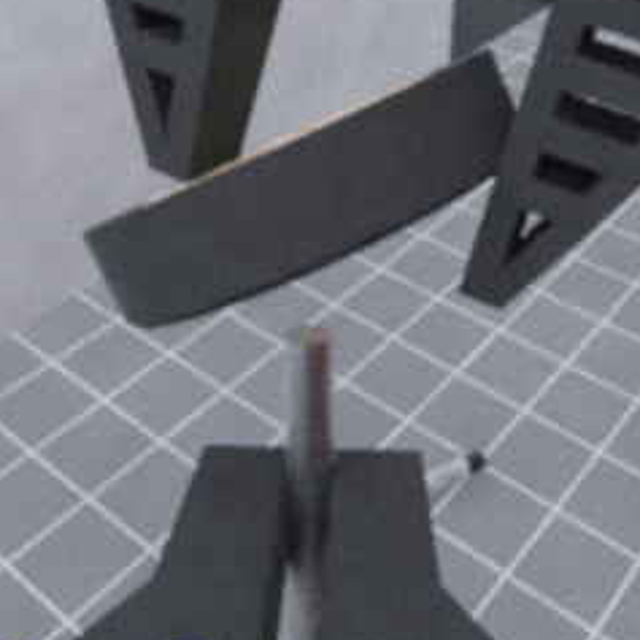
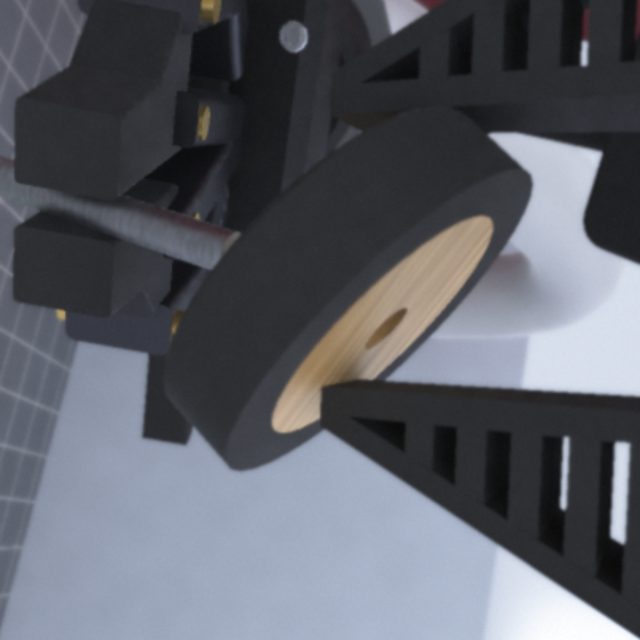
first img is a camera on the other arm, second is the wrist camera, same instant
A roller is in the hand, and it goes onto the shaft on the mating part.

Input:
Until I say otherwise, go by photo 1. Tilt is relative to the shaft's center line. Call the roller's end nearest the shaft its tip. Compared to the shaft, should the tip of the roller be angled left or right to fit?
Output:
Left.

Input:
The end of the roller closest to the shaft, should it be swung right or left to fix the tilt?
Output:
It should be swung left.

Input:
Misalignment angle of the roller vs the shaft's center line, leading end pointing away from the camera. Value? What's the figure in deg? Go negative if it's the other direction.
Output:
-10

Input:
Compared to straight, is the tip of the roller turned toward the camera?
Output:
Yes

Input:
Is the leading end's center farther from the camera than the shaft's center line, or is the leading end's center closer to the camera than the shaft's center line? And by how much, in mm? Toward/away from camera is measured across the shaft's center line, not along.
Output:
0.0 mm

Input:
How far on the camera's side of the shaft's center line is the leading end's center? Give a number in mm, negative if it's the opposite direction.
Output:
0.0
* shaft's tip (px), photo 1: (308,334)
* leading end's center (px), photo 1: (331,229)
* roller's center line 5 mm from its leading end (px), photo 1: (309,181)
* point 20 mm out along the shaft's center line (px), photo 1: (306,133)
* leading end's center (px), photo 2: (322,263)
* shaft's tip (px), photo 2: (232,253)
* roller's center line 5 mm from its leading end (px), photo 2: (355,297)
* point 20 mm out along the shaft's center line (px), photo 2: (401,310)
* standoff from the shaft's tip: 10.8 mm
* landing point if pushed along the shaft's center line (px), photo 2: (233,234)
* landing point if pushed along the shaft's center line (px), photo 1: (331,334)
